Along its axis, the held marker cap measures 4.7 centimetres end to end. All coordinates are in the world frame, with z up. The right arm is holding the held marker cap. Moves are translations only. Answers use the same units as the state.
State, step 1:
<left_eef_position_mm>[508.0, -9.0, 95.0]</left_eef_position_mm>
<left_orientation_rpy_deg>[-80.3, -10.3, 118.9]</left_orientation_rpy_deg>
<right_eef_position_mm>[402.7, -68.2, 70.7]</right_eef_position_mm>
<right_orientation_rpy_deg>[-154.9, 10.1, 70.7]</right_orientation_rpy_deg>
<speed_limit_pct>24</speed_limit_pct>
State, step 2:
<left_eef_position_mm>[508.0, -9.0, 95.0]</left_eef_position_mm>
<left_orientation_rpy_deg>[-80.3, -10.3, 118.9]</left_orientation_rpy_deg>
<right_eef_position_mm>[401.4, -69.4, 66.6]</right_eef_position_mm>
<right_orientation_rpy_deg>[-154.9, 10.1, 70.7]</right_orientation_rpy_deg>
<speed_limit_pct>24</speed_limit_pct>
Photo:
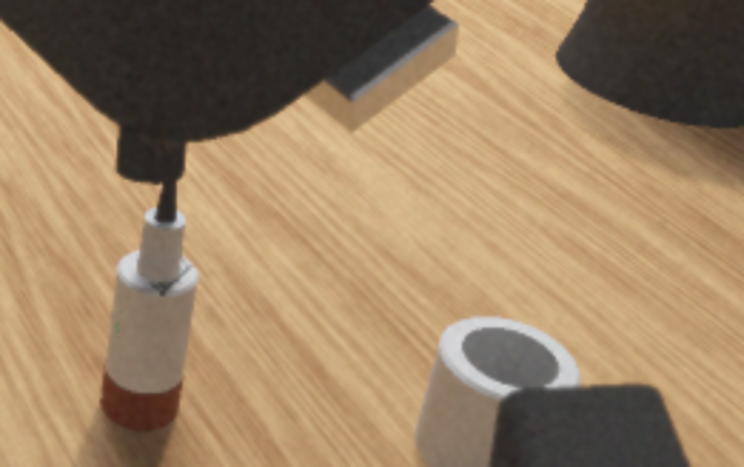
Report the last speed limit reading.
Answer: 24%
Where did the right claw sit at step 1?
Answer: [402.7, -68.2, 70.7]
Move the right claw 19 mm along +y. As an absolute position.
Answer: [401.4, -50.4, 66.6]
